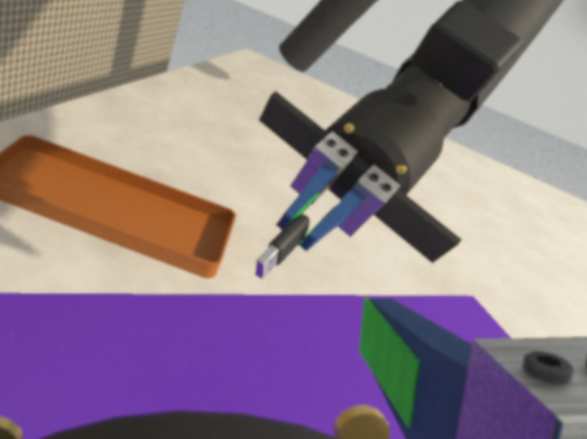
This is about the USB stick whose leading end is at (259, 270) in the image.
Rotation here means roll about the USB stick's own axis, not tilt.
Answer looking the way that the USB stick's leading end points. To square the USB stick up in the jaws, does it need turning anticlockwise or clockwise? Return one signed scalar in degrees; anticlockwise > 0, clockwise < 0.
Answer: 18.9
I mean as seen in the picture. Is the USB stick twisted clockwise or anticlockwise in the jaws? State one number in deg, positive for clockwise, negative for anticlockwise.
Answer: -18.9
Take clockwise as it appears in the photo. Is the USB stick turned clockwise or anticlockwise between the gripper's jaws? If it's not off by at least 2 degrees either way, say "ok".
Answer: Anticlockwise
